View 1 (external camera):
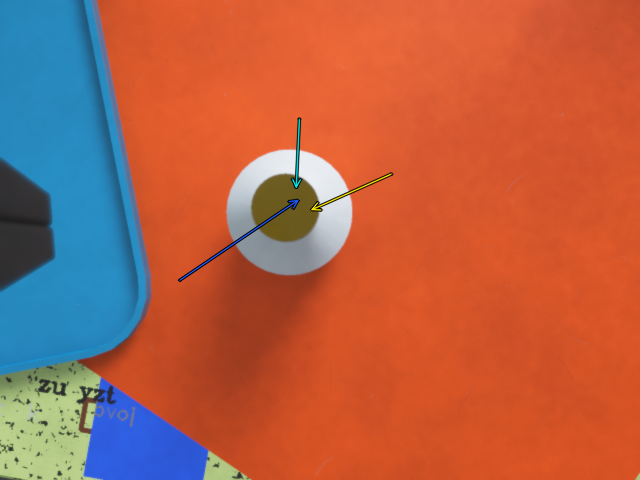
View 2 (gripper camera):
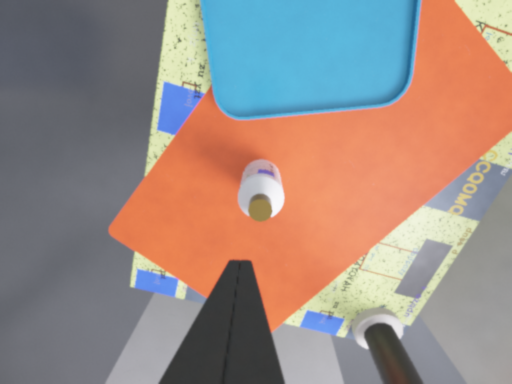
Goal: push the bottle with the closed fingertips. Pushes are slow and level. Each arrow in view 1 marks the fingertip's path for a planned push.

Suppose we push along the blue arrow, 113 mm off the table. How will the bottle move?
It starts to tip over.
